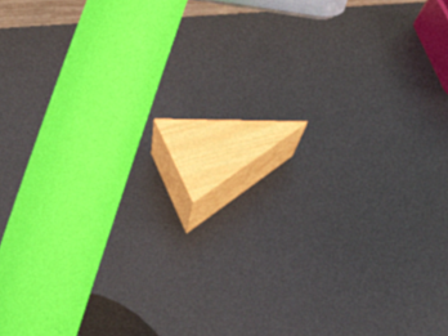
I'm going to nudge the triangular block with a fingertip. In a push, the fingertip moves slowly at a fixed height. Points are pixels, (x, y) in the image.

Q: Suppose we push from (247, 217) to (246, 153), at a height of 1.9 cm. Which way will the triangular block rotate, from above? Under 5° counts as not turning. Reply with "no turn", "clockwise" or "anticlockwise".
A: anticlockwise
